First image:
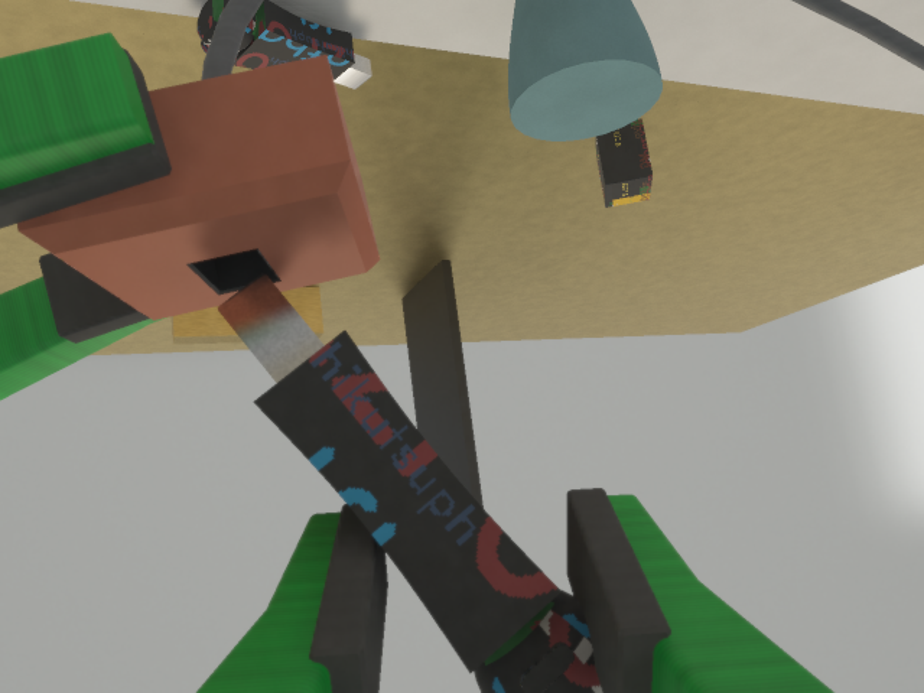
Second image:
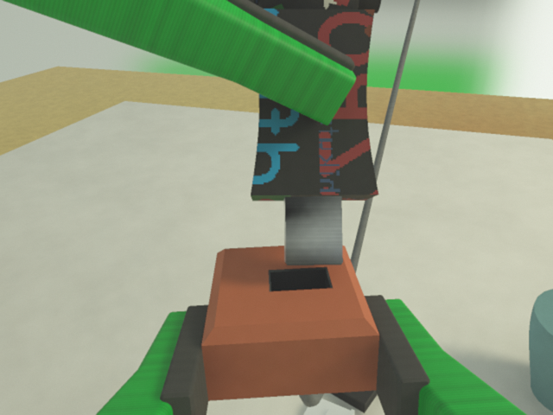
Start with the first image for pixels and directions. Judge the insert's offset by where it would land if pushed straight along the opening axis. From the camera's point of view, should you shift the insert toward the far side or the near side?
The near side

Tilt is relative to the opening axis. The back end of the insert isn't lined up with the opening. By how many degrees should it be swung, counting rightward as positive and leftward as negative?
-26°

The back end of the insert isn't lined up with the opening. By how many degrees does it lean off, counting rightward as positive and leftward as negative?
+26°

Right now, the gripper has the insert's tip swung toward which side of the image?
Left

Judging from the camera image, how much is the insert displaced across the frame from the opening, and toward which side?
1 mm toward the right

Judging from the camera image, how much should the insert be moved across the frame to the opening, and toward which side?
1 mm toward the left

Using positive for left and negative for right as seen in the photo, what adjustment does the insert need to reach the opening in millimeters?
+1 mm
